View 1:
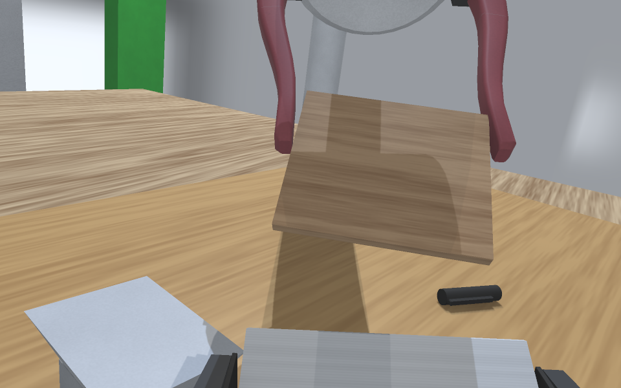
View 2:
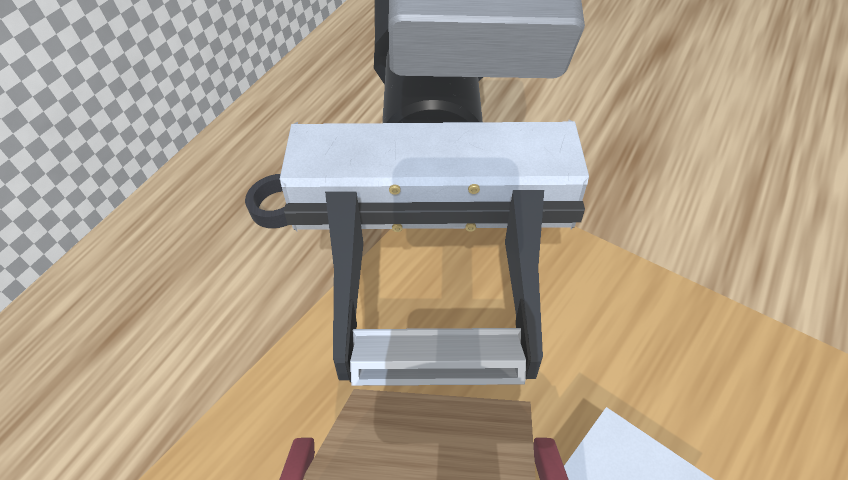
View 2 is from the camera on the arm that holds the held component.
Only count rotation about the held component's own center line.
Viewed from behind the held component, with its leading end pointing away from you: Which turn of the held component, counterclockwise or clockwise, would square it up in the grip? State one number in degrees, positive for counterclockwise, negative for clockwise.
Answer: 0
